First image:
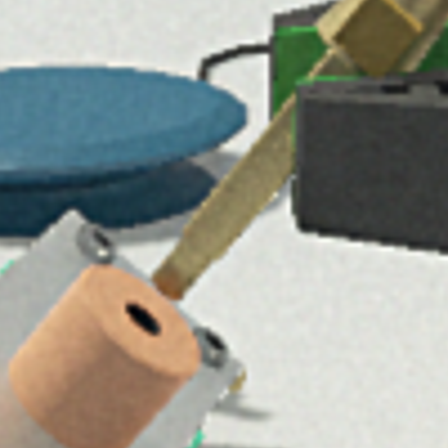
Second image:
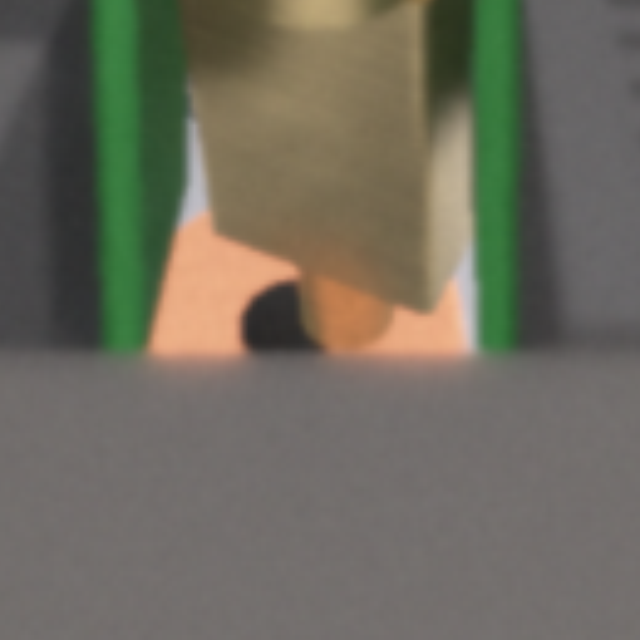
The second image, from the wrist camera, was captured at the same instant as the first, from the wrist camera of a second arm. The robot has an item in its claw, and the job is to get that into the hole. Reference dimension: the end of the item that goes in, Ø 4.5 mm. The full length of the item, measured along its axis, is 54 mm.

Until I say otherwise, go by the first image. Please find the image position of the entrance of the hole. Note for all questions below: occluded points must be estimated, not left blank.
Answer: [143, 318]
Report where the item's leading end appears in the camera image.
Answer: [165, 289]
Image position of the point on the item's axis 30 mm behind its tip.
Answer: [340, 78]
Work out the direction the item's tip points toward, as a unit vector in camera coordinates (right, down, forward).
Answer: [-0.62, 0.63, 0.47]
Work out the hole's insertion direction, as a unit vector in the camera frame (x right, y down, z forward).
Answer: [-0.61, 0.58, 0.54]
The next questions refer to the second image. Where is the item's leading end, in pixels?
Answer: [348, 311]
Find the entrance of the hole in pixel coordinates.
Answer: [289, 324]
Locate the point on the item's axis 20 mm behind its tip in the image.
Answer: [331, 84]
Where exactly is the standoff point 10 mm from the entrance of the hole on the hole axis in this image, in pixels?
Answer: [259, 217]
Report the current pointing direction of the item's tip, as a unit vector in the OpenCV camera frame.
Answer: [0.01, 0.59, 0.81]
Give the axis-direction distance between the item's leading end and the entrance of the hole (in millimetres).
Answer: 2.9 mm
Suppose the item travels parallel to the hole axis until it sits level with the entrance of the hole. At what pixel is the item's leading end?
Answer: [355, 340]
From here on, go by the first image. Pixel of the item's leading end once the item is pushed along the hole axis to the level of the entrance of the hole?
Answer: [149, 307]
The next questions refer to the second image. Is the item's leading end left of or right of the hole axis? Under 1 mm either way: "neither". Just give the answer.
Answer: right
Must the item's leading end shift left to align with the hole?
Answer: yes
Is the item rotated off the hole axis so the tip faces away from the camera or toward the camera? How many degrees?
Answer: away, 3 degrees
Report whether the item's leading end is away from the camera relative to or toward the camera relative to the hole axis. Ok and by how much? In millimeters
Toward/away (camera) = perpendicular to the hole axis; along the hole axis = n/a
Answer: toward, 1.8 mm
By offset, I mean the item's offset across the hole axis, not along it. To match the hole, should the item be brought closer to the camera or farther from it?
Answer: Farther
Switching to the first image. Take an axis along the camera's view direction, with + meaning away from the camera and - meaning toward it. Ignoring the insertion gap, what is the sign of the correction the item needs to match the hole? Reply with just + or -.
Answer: -
